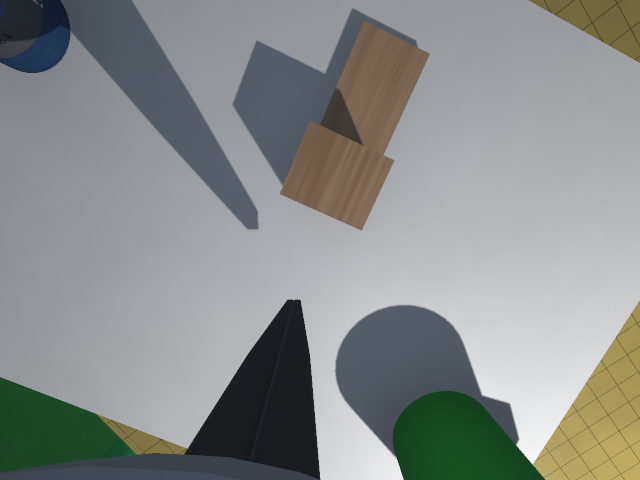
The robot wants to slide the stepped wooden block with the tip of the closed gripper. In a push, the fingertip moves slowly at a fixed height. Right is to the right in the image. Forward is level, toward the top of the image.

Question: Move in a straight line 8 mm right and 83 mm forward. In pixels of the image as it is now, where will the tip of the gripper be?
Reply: [306, 152]

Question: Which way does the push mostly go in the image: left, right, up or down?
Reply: up

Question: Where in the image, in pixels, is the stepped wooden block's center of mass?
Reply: [344, 157]

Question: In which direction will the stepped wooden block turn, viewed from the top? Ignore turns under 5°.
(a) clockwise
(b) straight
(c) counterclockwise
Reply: a
